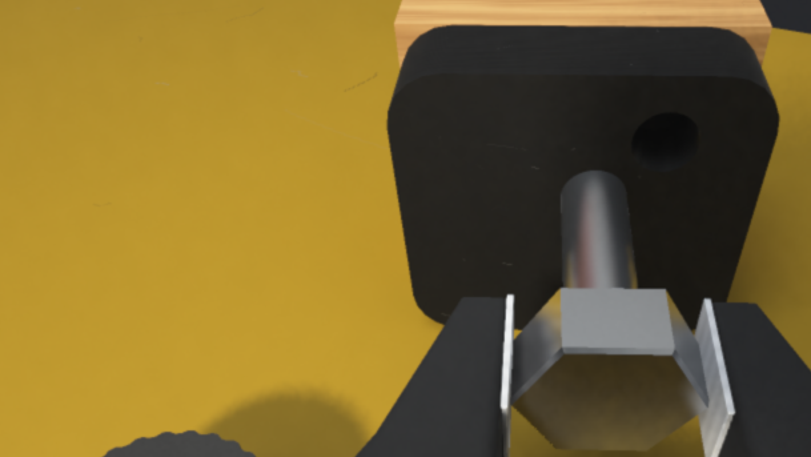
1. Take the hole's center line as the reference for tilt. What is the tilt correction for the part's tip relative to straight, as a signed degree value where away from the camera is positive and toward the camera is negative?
+2.4°
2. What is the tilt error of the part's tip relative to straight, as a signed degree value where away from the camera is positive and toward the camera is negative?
-2.4°
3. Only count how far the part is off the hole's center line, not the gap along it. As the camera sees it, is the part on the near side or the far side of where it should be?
the far side
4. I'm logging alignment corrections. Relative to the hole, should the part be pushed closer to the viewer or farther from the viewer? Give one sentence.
It should be pushed closer to the viewer.
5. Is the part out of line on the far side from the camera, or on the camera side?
On the far side from the camera, 1.9 mm.
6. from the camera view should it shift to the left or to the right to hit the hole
to the right
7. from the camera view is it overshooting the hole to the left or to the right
to the left
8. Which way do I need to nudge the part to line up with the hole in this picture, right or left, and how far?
Right, 12.2 mm
